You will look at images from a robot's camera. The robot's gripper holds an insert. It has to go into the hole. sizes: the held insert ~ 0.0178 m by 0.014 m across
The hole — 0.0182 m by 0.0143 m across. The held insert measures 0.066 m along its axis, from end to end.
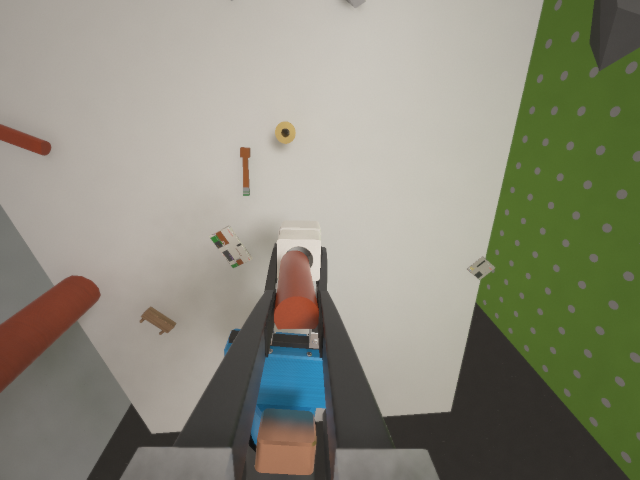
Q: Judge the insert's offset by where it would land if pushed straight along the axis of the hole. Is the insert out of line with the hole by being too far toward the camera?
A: No
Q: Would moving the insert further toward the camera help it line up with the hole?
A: Yes
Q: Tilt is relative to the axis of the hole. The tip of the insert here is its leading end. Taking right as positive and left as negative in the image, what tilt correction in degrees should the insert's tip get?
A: 3°
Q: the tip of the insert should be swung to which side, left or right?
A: right
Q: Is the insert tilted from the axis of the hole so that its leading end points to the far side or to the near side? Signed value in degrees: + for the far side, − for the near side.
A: 2
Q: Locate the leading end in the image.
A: [294, 264]
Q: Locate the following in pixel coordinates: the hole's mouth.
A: [298, 260]
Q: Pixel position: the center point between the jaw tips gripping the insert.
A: [296, 300]
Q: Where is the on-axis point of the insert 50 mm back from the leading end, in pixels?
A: [296, 299]
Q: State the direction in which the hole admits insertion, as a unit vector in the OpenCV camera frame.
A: [-0.01, -0.29, 0.96]
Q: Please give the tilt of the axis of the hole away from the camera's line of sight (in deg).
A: 20°
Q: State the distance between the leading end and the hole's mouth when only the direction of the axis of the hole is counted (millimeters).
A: 2.2 mm
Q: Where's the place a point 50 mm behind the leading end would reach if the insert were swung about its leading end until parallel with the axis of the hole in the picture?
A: [290, 302]
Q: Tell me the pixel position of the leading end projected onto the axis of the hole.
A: [298, 261]
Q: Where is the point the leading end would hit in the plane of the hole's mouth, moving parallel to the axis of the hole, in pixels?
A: [294, 262]
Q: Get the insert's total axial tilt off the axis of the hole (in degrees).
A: 4°
